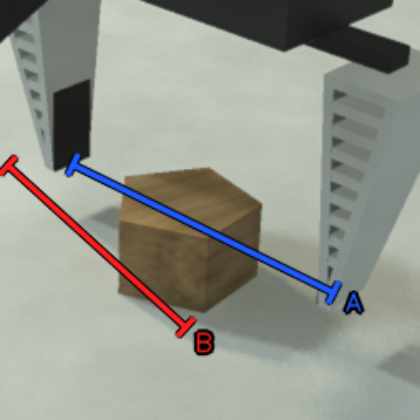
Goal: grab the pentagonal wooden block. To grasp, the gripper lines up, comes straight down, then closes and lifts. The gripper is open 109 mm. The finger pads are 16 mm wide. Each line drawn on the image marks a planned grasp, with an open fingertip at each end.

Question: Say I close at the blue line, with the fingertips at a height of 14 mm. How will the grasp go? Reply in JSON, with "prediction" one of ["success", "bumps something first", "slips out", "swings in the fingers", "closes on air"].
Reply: {"prediction": "success"}
